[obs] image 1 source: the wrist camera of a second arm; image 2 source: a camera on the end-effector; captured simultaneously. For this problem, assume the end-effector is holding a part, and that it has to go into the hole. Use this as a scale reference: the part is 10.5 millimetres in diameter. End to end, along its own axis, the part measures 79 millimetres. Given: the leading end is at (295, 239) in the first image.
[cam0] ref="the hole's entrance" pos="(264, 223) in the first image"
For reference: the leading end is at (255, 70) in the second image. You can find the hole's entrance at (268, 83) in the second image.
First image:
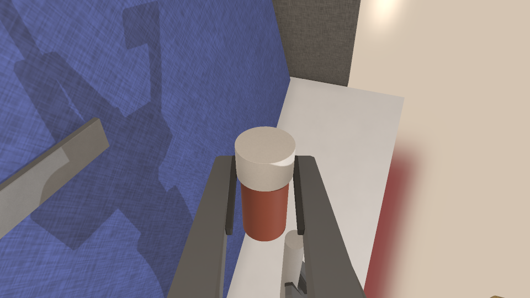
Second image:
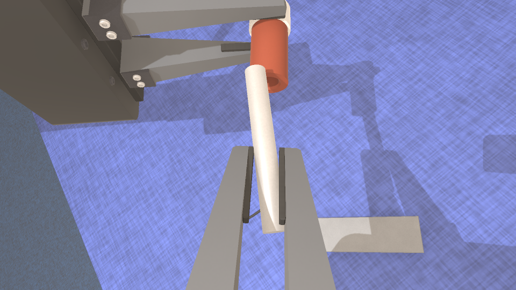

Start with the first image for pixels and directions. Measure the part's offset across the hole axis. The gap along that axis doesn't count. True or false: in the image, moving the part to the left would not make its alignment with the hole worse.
True
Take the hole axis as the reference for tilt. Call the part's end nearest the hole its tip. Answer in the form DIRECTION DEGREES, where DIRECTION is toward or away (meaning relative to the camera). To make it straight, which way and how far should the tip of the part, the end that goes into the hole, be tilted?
away 7.9
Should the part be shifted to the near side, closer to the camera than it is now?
No
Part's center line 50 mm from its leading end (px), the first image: (289, 279)
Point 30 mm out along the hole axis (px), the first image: (264, 257)
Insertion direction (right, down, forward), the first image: [0.01, -0.78, -0.62]
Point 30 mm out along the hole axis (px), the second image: (267, 133)
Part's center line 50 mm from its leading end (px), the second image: (266, 165)
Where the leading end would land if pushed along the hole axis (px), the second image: (255, 67)
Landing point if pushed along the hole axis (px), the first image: (295, 236)
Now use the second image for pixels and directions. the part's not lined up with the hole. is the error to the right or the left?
to the left
